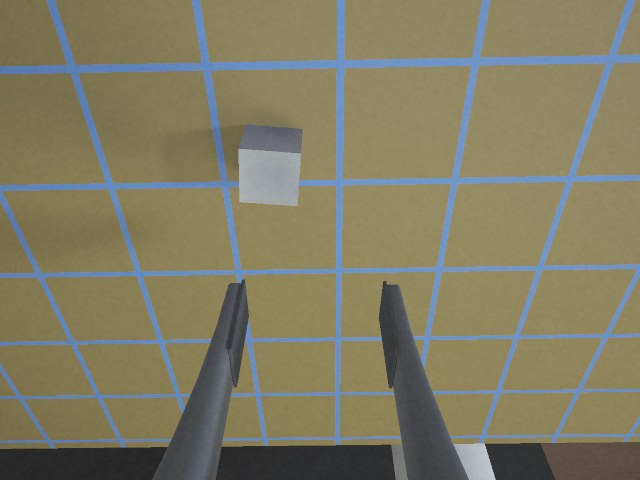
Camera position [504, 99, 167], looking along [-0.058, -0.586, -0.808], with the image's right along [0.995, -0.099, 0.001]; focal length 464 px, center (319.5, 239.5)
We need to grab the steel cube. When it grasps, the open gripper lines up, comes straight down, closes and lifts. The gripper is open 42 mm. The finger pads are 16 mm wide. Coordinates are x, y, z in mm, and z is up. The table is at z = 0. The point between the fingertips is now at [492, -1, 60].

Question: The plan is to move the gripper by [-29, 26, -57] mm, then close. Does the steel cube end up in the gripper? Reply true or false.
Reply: false

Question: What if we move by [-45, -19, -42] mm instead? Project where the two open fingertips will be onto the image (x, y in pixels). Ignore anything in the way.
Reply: [161, 270] and [262, 271]

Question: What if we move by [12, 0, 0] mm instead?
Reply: [285, 296] and [420, 297]

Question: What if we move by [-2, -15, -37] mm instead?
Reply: [260, 262] and [365, 263]
